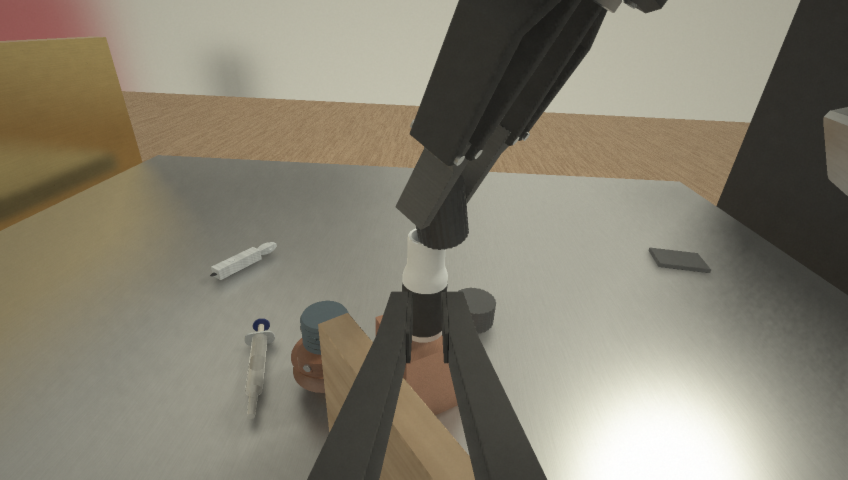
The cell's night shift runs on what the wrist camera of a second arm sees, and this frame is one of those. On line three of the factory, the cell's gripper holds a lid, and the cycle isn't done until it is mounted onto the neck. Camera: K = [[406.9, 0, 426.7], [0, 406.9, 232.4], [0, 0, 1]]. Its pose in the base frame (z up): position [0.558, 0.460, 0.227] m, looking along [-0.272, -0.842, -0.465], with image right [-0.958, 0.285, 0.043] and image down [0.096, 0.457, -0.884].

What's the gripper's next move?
Tilt the lid's back end 9.5 degrees right and 12.2 degrees away from the camera, pivoting on its leading end. Move the lid 8.5 mm left and 5.9 mm away from the camera. Then guide it straight on.

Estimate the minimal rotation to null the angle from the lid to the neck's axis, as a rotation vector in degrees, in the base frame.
[8, -13, 0]

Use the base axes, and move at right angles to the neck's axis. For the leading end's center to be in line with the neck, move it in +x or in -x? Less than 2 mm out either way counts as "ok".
+x

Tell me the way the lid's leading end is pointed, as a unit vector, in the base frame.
[-0.22, -0.14, -0.96]

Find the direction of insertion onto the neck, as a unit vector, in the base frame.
[0.00, 0.00, -1.00]
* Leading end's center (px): (443, 232)
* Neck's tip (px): (427, 235)
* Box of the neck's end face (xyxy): [408, 227, 445, 244]
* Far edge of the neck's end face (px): (428, 227)
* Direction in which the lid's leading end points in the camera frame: [0.13, 0.76, 0.63]
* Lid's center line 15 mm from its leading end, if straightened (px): (444, 206)
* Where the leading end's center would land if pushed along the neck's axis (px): (442, 241)
